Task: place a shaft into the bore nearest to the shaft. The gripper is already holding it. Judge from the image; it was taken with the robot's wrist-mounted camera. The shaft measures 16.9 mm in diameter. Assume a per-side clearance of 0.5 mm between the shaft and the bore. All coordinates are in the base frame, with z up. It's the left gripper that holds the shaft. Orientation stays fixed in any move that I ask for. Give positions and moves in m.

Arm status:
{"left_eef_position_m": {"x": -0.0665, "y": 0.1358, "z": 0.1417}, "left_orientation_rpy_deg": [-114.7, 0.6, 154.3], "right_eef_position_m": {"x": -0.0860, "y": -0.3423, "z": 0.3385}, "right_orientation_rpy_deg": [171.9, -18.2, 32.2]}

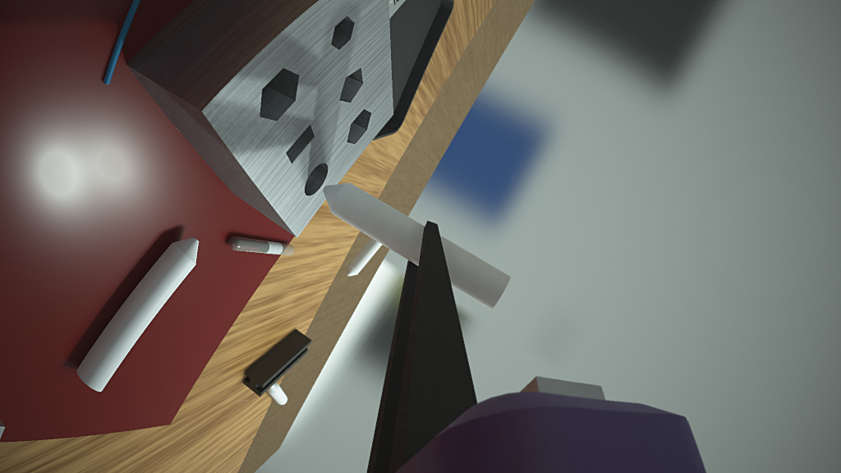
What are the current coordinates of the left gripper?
{"x": -0.0665, "y": 0.1358, "z": 0.1417}
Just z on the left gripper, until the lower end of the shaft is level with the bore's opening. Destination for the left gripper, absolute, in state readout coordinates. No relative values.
{"x": -0.0665, "y": 0.1358, "z": 0.1367}
